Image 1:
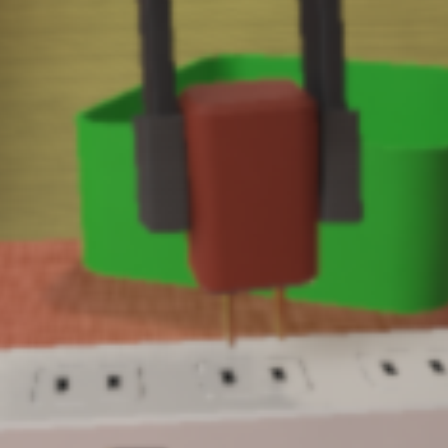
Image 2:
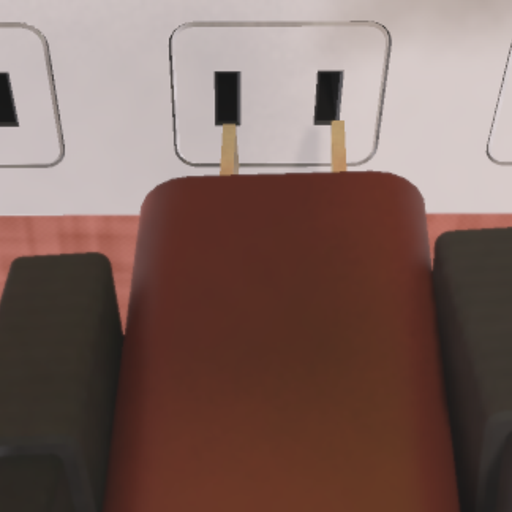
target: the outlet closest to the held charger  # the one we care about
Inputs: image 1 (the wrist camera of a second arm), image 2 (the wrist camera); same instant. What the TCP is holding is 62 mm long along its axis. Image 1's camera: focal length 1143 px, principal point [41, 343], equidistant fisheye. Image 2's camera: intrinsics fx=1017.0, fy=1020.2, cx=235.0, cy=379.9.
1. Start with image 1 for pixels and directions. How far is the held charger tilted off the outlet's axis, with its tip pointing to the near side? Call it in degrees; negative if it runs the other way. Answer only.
-2
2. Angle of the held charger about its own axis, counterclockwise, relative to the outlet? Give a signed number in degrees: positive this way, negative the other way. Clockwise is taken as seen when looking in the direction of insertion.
4
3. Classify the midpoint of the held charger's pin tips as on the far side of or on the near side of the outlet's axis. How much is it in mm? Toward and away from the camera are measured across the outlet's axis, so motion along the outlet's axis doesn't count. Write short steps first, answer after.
Image 1: tip at [255, 339], outlet at [253, 375]
Image 2: tip at [284, 141], outlet at [278, 98]
Let g be the gap along the axis, d the offset away from image 1's camera, and s the offset to the right in image 1
s ≈ 0.3 mm
In image 1 it looks 8.9 mm out along the axis: 0.9 g + 0.43 d = 8.9
In image 2 it looks 5.0 mm out along the axis: 0.58 g - 0.79 d + 0.18 s = 5.0
Solving: g = 9.5 mm, d = 0.7 mm
Answer: Far side, 0.7 mm
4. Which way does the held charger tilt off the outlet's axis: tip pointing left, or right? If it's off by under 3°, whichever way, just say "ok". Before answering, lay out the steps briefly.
Tip at [255, 339]
50 mm back along its center line: [247, 142]
If it were straight, that would be at [255, 140]
The difference has a component of 8.0 px left
At about 4.34 px/mm, that's 8.0 / 4.34 = 1.8 mm
Its rear end leans asin(1.8 / 50) = 2° that way, so its tip points right
Answer: ok
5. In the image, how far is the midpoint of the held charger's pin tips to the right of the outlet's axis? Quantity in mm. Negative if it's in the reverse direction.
0.3
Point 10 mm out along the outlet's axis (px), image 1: [254, 338]
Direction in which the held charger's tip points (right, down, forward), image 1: [0.11, 0.90, 0.43]
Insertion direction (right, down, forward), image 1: [0.06, 0.92, 0.40]
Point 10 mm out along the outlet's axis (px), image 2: [281, 149]
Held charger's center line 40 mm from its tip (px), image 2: [282, 416]
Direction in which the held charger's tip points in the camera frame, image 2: [0.03, -0.80, 0.60]
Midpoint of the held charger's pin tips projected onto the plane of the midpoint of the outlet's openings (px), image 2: [281, 94]
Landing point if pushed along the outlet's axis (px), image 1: [254, 374]
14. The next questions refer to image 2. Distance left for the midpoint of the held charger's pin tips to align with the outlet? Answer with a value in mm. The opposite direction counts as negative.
0.4
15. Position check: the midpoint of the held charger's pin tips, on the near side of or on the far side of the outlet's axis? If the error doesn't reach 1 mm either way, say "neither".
neither
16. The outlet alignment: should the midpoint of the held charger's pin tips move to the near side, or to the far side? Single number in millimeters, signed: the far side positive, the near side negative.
0.7
